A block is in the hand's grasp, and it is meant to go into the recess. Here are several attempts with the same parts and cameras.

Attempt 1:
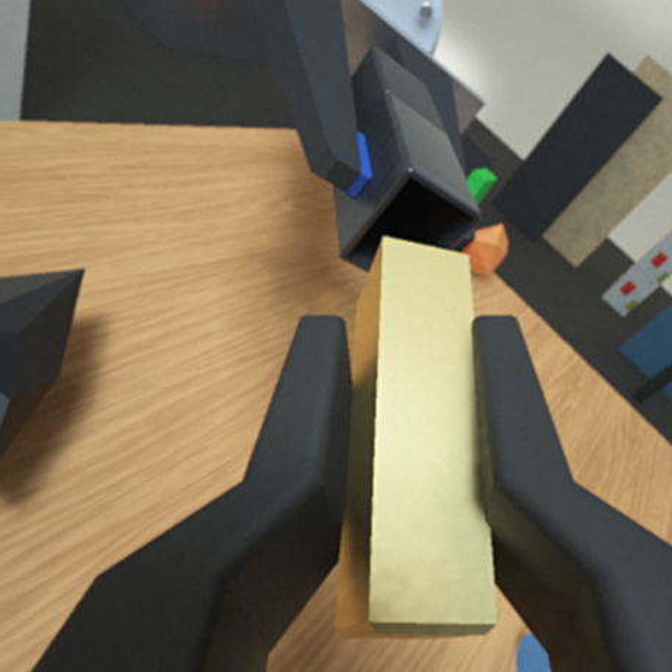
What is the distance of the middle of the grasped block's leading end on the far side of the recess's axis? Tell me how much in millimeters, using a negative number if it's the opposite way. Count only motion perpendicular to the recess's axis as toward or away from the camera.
-2.0
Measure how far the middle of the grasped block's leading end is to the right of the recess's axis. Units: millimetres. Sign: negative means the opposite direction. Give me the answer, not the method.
-1.7
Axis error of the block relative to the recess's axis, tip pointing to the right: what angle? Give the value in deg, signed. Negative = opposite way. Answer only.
10.4
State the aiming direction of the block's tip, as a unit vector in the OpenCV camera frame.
[0.00, -0.85, 0.52]

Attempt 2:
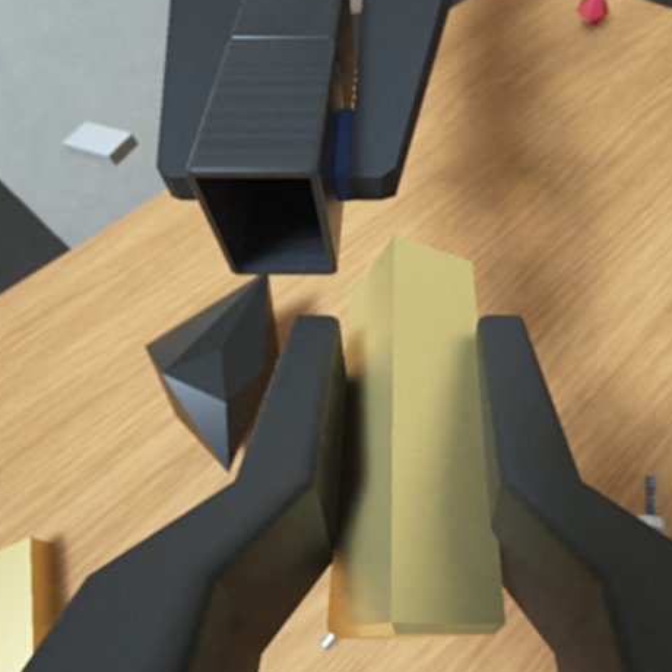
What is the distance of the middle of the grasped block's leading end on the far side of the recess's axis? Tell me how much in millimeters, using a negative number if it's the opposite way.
6.7
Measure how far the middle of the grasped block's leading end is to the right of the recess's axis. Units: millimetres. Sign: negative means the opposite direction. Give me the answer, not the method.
21.5
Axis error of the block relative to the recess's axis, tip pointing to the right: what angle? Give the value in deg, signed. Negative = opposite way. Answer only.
-0.4
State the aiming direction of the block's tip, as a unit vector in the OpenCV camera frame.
[-0.01, -0.86, 0.52]

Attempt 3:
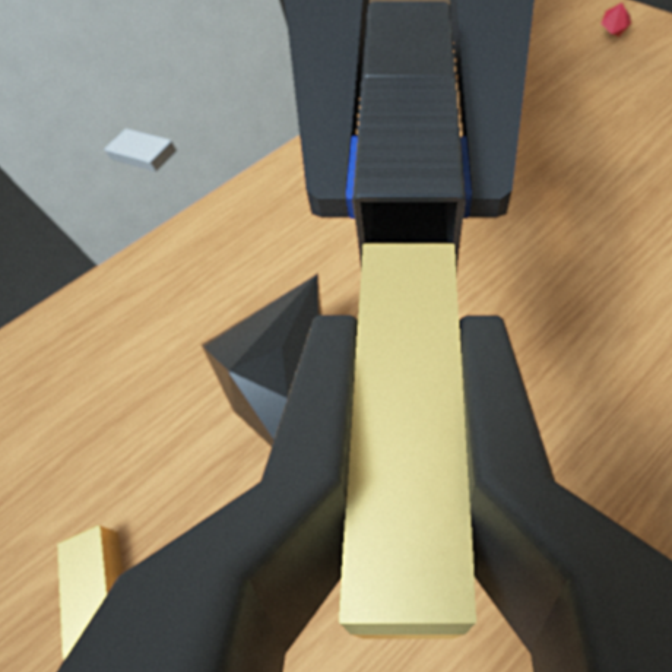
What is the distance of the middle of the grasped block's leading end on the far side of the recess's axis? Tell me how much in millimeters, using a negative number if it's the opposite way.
0.0
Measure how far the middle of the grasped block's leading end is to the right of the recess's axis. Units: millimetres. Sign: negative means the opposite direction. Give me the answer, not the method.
0.0
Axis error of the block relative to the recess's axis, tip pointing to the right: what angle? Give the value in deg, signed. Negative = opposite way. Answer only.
0.0
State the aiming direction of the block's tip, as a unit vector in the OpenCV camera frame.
[0.00, -0.85, 0.52]

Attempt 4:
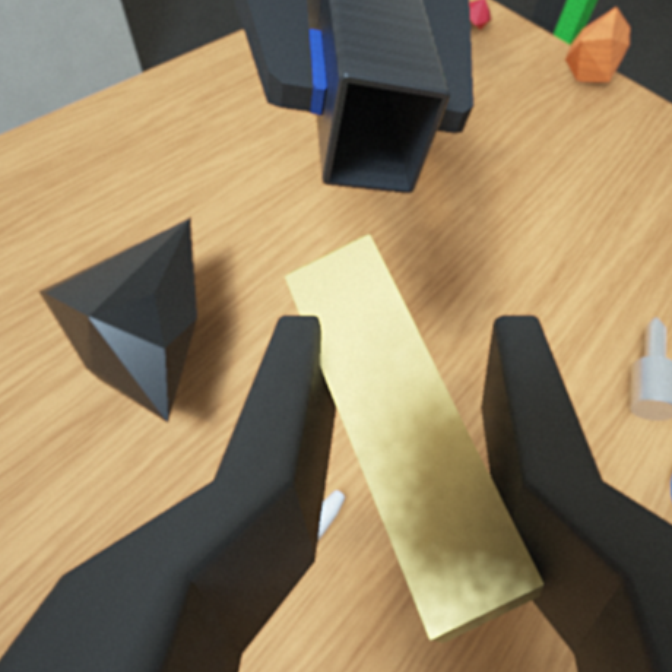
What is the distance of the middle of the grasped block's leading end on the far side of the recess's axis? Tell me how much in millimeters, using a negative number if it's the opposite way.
6.9
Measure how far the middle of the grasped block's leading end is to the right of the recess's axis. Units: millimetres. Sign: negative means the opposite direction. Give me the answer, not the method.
-9.2
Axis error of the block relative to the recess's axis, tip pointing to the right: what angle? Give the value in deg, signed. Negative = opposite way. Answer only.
-15.4
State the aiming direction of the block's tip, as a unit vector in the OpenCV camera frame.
[-0.41, -0.83, 0.37]

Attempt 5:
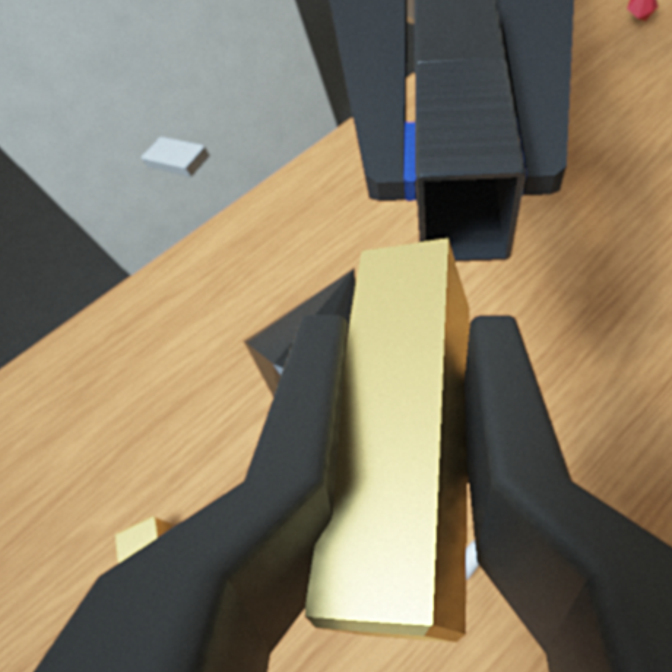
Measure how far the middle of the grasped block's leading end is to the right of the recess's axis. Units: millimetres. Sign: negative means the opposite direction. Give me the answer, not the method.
-8.5
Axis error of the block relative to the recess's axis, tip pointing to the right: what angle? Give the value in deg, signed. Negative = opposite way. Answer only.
4.0
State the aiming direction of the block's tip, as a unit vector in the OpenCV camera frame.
[0.07, -0.85, 0.52]

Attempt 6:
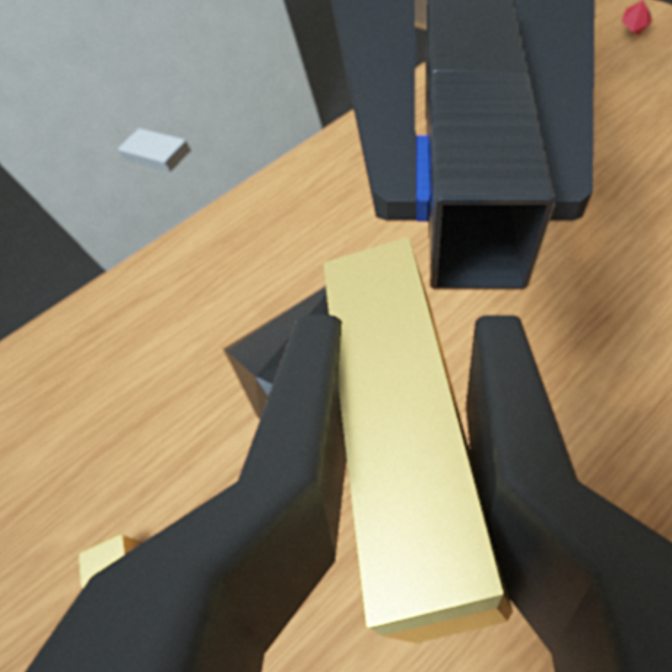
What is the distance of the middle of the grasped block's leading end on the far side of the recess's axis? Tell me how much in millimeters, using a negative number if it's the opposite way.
3.6
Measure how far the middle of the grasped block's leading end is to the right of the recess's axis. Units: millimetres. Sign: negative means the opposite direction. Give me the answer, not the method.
-17.3
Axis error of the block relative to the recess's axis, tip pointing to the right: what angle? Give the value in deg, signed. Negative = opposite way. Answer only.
-10.8
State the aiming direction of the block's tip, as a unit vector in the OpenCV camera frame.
[-0.18, -0.80, 0.57]
